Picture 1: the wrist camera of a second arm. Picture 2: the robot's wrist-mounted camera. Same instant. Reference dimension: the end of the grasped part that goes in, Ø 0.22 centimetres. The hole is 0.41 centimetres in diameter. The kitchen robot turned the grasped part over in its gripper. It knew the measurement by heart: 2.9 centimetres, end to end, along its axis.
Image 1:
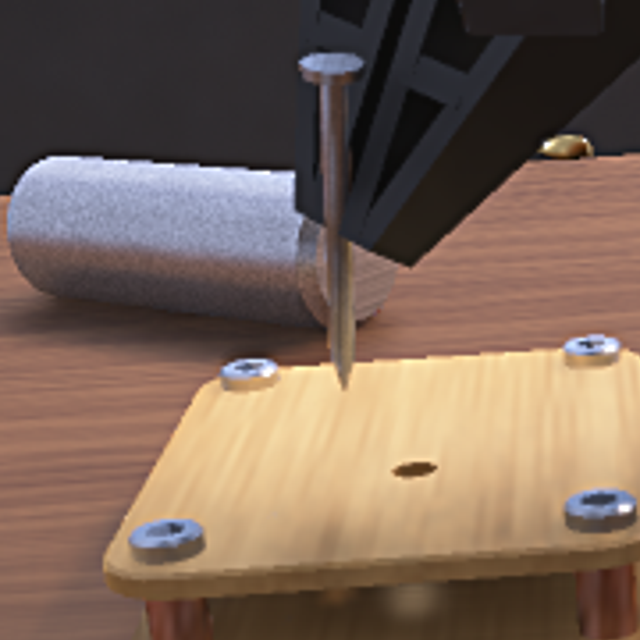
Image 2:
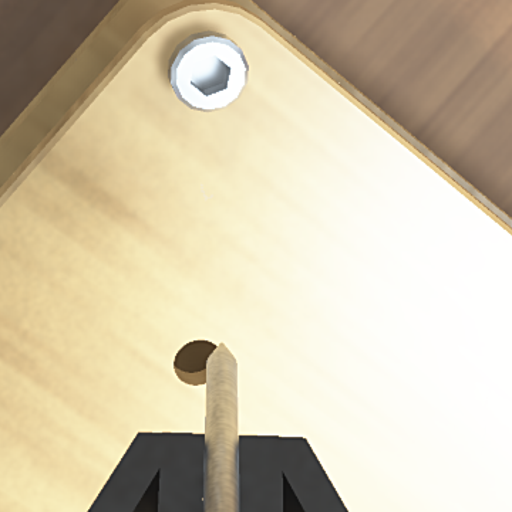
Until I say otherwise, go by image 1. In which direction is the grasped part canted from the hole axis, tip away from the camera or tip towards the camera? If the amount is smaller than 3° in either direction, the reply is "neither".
Away
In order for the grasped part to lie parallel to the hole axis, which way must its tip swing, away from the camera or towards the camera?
Towards
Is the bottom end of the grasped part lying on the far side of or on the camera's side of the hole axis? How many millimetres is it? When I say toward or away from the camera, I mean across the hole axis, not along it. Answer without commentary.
Camera's side, 3.5 mm
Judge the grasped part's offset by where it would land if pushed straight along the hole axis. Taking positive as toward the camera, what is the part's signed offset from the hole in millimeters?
+3.5 mm
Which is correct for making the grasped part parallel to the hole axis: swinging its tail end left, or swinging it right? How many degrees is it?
Left, 4.3°
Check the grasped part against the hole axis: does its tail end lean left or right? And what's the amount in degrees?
Right, 4.3°
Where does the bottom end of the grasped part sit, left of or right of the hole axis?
Left
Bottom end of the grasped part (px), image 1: [344, 390]
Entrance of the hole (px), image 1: [414, 469]
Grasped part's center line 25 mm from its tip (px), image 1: [334, 107]
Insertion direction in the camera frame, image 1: [0.05, 0.93, 0.36]
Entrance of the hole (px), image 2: [198, 362]
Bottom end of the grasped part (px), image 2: [221, 344]
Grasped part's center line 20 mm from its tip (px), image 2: [221, 489]
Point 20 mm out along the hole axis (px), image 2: [250, 506]
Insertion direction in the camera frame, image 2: [-0.19, -0.24, 0.95]
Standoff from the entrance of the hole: 9.0 mm
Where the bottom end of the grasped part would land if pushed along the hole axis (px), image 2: [200, 290]
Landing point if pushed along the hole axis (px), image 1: [356, 489]
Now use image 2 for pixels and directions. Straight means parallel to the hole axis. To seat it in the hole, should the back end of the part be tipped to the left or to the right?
right
